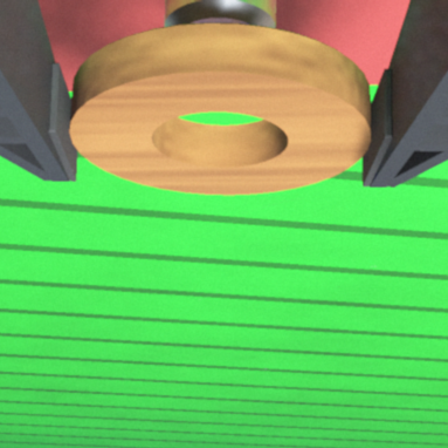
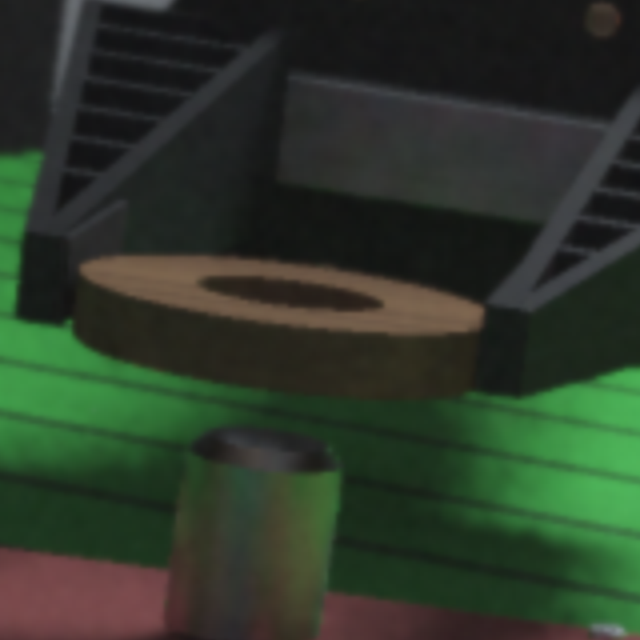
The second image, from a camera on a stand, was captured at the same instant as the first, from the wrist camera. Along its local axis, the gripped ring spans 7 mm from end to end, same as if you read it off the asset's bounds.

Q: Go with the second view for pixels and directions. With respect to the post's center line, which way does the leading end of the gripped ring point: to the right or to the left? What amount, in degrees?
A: 0°
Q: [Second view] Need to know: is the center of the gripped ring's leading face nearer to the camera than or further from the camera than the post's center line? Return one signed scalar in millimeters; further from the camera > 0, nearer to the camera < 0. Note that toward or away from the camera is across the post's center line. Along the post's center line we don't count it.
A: -0.5
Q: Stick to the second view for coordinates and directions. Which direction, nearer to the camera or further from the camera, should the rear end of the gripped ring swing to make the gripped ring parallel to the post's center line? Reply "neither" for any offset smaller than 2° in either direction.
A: neither
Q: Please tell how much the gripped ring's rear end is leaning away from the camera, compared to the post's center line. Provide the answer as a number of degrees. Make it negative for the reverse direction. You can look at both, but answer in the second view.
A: 0
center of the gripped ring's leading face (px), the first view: (221, 96)
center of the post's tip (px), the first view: (219, 40)
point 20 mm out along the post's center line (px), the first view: (217, 159)
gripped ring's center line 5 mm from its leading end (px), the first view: (220, 127)
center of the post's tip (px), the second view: (267, 438)
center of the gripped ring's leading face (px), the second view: (281, 357)
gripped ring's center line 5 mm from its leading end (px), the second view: (287, 314)
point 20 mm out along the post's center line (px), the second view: (291, 264)
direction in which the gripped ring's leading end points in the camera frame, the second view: [-0.15, 0.98, 0.10]
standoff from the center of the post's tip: 9.5 mm
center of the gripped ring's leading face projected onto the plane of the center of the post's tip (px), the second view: (270, 440)
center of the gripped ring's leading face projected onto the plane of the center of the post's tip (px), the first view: (222, 41)
